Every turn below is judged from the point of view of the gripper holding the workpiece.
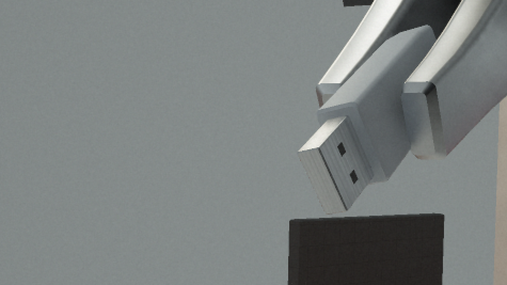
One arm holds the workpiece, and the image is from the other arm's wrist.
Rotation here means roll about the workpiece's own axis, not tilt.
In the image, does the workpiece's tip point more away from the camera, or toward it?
toward
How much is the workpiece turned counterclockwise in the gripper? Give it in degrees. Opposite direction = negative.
-12
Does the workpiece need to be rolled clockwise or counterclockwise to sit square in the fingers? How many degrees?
counterclockwise, 12°
